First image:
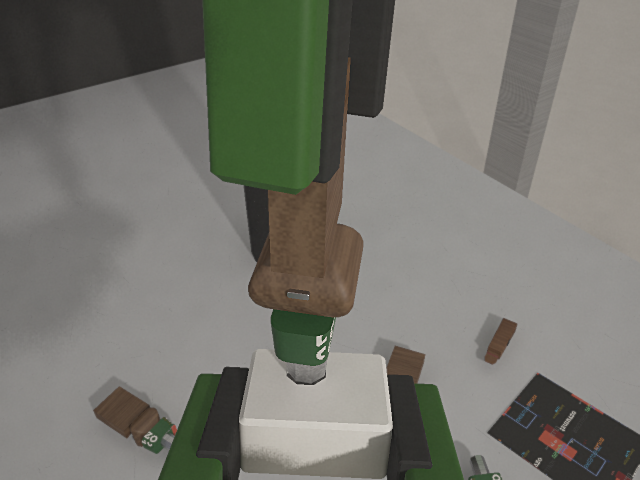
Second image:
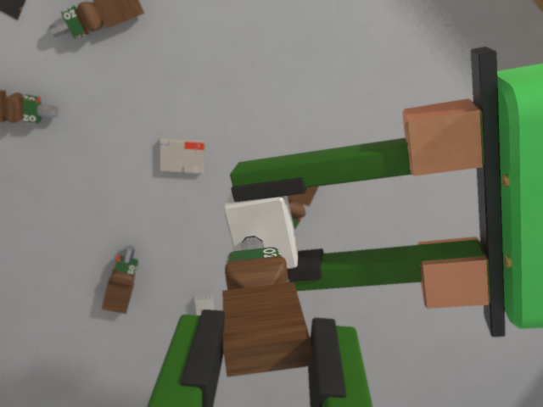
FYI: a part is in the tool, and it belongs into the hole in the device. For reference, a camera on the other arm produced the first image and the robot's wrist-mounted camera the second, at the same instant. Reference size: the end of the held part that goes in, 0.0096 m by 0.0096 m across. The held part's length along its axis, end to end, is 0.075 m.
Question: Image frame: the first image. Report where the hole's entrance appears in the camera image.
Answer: (306, 371)
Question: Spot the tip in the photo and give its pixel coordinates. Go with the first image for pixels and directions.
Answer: (306, 368)
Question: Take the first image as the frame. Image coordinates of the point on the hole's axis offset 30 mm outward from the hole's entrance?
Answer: (309, 269)
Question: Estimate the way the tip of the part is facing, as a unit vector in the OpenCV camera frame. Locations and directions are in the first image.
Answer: [-0.03, 0.79, 0.61]
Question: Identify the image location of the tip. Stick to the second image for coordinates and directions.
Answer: (252, 246)
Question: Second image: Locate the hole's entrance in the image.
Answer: (252, 246)
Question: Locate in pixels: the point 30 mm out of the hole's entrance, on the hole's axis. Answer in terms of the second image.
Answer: (244, 282)
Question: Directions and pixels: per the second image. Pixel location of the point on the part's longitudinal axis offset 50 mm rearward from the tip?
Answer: (261, 310)
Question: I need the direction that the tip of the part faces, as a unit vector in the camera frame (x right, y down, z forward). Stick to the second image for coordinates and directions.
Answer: [-0.10, -0.35, 0.93]
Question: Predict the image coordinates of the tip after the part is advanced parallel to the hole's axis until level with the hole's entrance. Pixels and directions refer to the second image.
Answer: (252, 245)
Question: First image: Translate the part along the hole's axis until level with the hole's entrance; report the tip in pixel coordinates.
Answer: (306, 370)
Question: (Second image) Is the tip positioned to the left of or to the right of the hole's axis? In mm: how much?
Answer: left, 0.1 mm
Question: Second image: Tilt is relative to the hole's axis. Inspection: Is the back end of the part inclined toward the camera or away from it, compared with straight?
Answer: The back end is inclined 3.8° toward the camera.
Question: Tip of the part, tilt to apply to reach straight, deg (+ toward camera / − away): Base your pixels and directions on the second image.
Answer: 3.8°
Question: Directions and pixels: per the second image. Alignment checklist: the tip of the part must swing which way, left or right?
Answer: right
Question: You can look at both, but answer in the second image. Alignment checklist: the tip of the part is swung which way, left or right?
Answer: left
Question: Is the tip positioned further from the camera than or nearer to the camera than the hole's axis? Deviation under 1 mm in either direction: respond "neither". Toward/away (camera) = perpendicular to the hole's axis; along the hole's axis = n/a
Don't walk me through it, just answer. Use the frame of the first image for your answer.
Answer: neither
